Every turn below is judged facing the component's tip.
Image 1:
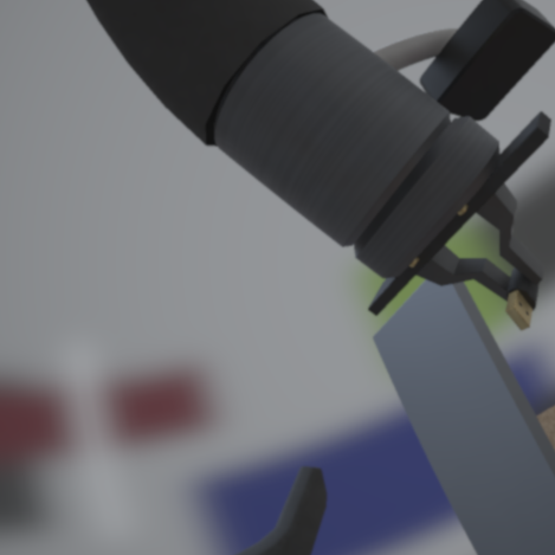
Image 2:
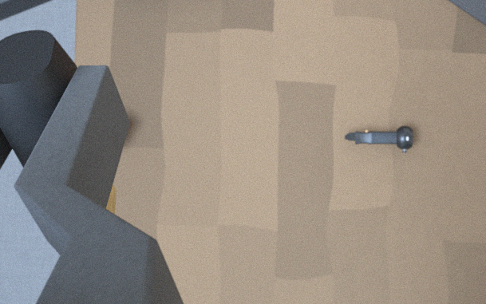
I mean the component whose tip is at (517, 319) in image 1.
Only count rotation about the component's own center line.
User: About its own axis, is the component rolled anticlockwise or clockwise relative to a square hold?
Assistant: clockwise
